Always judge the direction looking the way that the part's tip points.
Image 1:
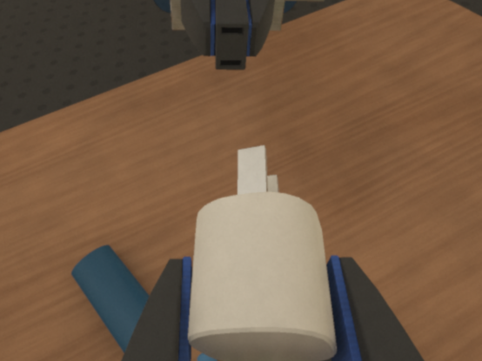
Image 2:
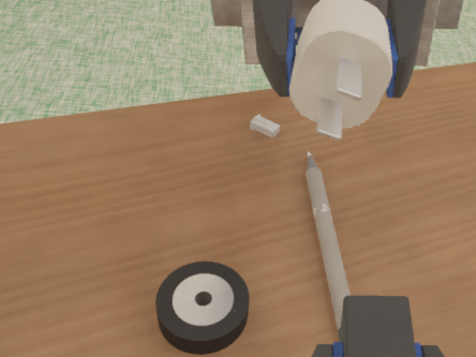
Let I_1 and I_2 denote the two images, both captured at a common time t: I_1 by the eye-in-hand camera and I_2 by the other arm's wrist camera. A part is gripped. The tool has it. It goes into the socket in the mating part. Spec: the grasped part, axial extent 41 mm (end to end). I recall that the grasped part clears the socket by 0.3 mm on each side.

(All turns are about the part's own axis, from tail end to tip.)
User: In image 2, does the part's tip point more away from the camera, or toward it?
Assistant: Toward
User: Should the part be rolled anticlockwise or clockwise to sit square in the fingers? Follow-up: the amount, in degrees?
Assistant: Clockwise, 20°
